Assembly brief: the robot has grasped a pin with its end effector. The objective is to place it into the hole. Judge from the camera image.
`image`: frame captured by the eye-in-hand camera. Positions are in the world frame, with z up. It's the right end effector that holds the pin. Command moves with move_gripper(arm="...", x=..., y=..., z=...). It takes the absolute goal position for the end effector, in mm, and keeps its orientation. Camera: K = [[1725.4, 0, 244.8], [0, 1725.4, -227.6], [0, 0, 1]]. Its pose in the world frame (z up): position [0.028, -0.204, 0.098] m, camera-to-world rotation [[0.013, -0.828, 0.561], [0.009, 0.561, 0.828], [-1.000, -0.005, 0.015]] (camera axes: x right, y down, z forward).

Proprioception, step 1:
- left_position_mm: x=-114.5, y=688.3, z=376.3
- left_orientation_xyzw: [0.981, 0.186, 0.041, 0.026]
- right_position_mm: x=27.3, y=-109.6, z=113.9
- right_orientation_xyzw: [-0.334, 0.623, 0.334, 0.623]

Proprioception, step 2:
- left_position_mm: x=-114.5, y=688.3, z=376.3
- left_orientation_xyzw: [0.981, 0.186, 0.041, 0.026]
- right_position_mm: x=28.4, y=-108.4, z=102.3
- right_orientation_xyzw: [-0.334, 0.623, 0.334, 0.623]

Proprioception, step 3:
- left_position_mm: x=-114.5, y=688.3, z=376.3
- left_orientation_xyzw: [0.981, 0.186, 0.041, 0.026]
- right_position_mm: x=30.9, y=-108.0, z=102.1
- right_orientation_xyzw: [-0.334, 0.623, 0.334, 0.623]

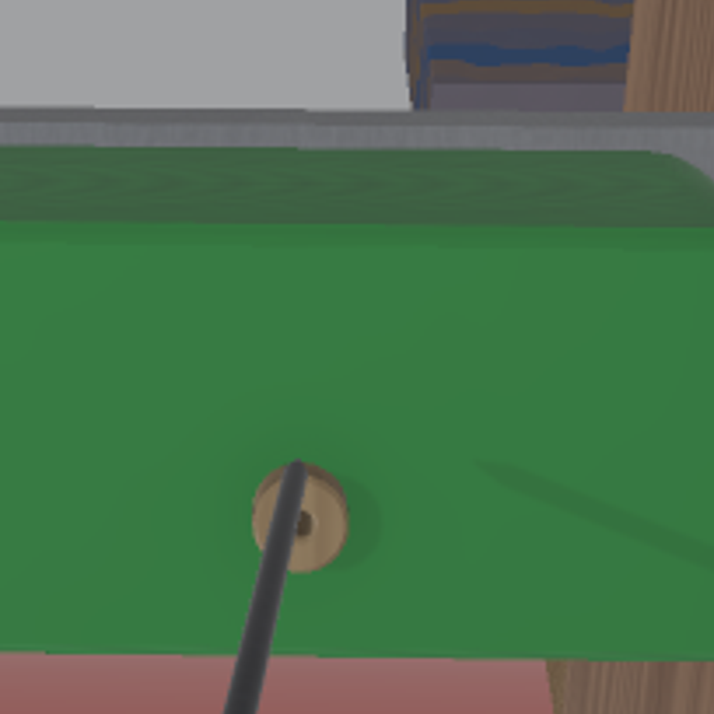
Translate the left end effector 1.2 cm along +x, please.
move_gripper(arm="left", x=-102.5, y=688.3, z=376.3)
